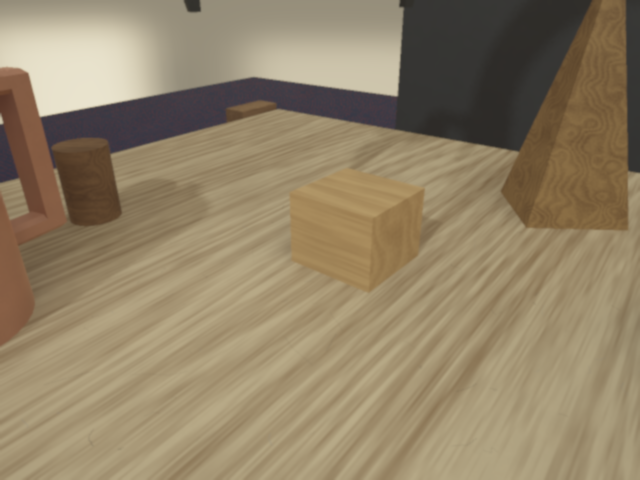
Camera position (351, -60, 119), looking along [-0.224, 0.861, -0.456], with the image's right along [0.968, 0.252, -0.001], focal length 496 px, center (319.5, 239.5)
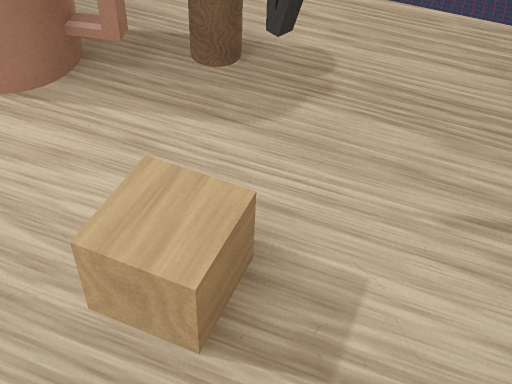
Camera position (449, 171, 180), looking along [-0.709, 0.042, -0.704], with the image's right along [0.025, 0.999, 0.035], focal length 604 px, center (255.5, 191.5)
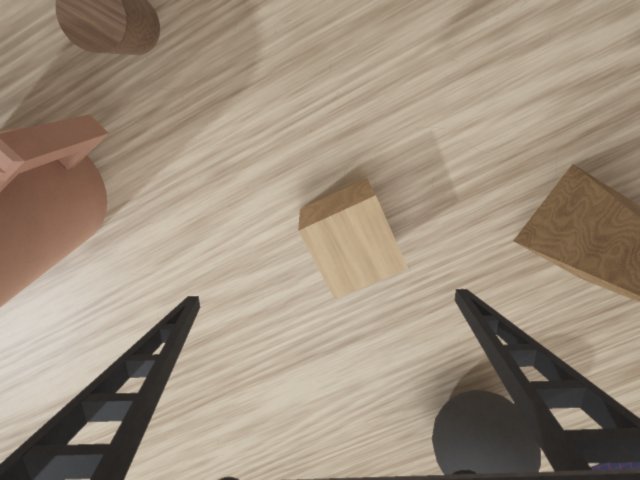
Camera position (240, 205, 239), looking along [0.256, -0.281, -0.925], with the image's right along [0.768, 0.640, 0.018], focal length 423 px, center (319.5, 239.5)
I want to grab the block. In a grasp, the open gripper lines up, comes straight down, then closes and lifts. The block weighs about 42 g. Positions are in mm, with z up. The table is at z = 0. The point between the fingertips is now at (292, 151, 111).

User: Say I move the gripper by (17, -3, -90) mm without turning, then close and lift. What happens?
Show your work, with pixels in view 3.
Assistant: Open fingertips: (262, 238) and (422, 234)
Their height above the table: 20 mm
Way in: clear.
The fingers overlap it by 15 mm from their tips.
Width at the pads: 49 mm
Once gripped, the pads press on it about 25° from head-on.
Weight: about 42 g
Center of mass: (351, 237), 2 mm horizontally from the middle of where it's gripped
The pads can hold that.
Answer: It's held firmly, and lifts cleanly.

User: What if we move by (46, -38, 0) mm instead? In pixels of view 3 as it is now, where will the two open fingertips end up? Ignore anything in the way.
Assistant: (243, 428) and (464, 421)

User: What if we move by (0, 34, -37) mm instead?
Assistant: (269, 197) and (487, 192)
